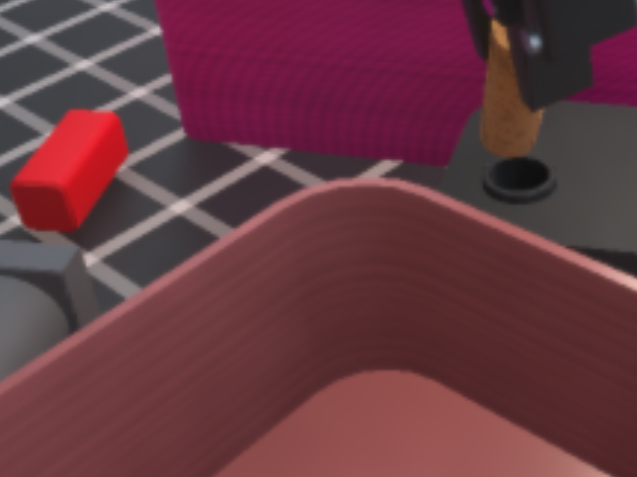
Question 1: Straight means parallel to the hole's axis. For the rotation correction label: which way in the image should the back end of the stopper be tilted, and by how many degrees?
Left, 7°

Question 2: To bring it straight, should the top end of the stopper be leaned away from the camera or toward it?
Lean it 20 degrees away from the camera.

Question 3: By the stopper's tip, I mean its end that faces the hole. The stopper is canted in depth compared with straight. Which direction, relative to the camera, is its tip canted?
Away from the camera

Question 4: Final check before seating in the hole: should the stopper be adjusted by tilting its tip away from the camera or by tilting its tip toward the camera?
It should be adjusted by tilting its tip 20° toward the camera.

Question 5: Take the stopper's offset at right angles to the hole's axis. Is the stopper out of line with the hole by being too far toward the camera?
No

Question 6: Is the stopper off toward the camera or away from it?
away

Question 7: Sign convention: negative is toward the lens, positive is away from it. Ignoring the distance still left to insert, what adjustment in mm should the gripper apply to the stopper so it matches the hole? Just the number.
-2.8

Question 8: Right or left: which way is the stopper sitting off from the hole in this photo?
left
